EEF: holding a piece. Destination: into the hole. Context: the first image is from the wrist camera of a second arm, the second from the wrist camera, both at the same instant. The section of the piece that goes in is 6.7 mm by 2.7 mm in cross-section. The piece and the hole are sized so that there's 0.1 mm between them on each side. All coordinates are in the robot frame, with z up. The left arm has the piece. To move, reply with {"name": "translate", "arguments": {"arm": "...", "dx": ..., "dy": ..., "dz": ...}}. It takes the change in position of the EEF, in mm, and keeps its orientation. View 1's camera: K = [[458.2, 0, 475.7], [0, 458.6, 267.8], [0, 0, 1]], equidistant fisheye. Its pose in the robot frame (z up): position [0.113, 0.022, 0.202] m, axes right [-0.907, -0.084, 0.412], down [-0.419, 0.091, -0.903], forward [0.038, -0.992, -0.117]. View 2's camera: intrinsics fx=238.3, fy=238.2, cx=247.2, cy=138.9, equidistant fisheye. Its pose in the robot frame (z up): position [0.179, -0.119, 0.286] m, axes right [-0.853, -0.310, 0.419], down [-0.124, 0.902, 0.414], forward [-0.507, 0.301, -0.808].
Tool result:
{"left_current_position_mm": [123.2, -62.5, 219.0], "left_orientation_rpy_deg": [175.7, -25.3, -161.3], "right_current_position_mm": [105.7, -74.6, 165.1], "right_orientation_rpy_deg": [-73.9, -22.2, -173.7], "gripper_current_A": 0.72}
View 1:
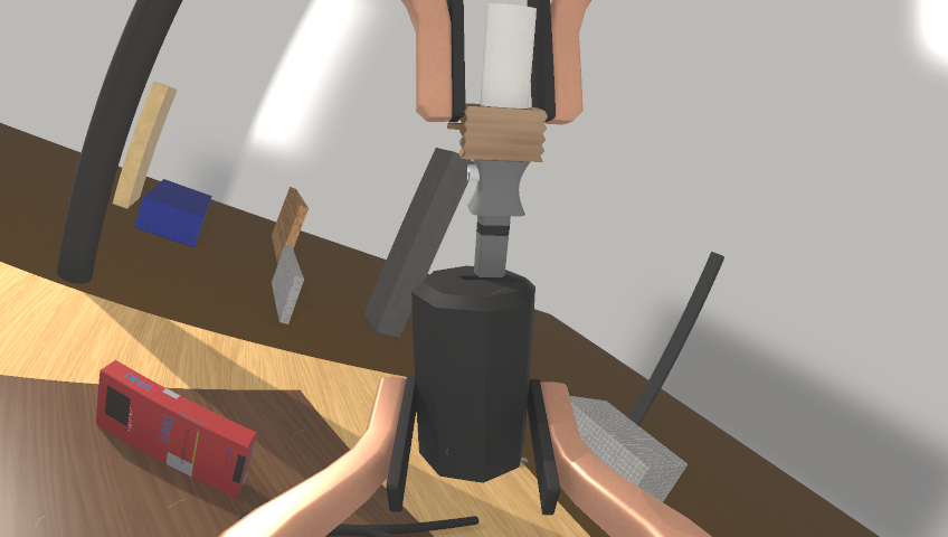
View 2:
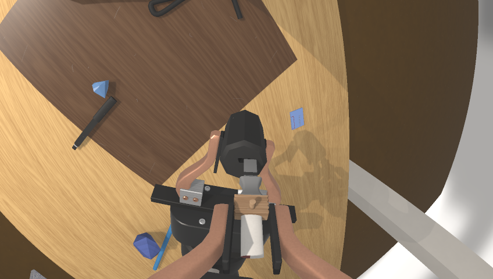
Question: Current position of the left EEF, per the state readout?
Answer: [123.2, -62.5, 219.0]
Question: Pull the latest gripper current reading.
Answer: 0.72 A
